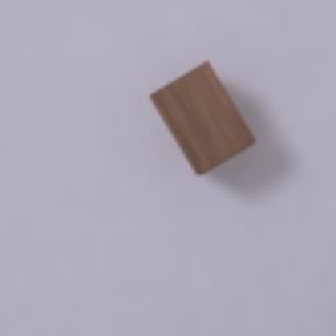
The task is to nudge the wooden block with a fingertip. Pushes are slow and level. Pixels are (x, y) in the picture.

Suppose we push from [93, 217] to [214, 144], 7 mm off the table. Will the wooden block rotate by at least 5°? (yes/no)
yes
